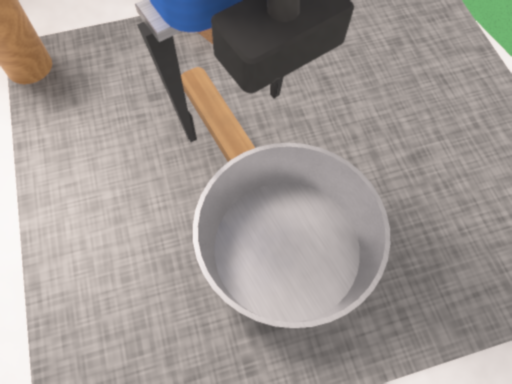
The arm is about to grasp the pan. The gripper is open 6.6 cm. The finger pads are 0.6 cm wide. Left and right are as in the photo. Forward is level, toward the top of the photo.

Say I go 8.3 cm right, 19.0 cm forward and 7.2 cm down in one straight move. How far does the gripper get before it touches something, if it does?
All the way
